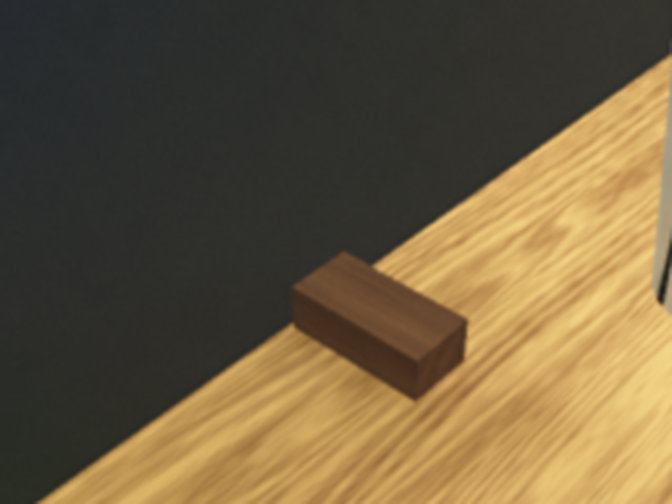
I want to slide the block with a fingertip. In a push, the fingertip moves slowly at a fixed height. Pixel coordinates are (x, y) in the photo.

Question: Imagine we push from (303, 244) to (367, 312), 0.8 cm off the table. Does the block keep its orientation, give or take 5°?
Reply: Yes.
